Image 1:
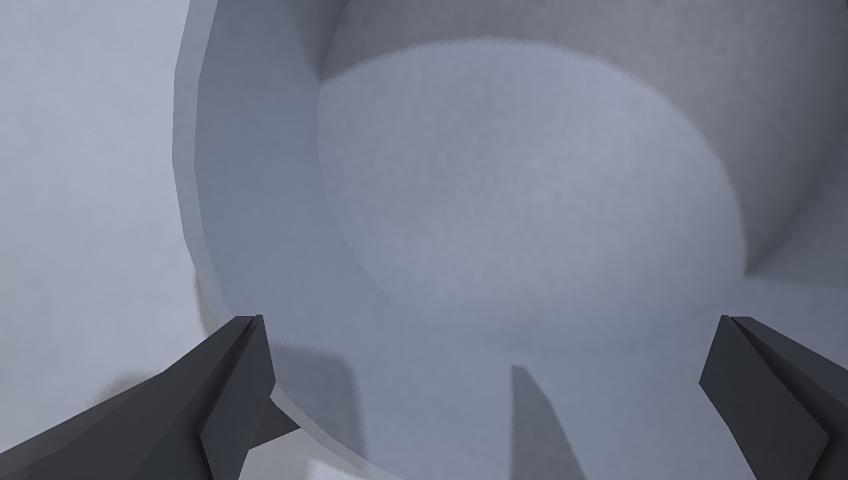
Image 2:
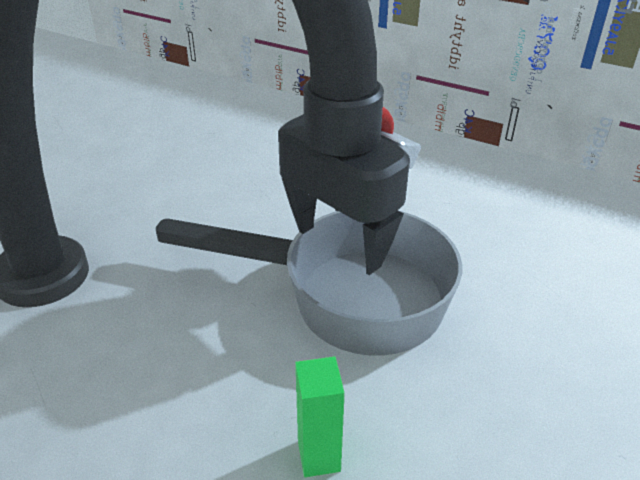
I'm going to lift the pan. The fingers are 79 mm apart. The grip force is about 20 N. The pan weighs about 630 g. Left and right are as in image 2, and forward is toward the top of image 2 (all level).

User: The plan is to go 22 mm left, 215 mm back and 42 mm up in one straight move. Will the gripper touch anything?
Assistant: No.
